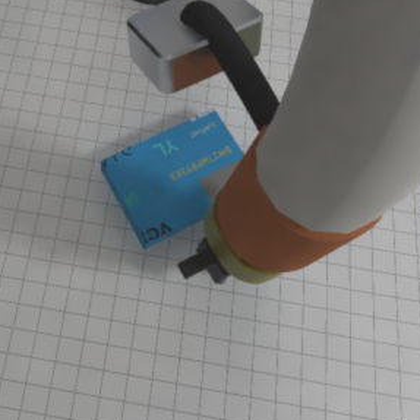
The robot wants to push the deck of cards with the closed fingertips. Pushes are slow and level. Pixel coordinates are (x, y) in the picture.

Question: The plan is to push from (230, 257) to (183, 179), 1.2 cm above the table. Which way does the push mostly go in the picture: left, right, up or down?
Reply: up

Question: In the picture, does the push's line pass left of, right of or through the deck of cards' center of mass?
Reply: Through it

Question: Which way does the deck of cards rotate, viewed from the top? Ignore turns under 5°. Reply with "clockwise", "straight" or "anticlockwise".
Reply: straight
